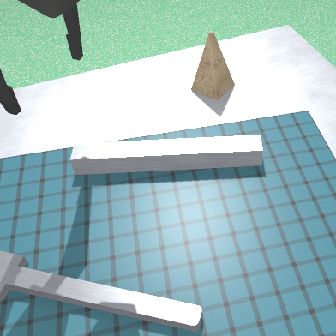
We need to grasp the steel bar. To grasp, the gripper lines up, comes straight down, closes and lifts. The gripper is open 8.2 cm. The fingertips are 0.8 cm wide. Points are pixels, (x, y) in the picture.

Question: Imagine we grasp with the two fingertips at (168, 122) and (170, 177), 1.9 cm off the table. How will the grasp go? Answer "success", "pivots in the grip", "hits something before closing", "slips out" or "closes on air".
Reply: success
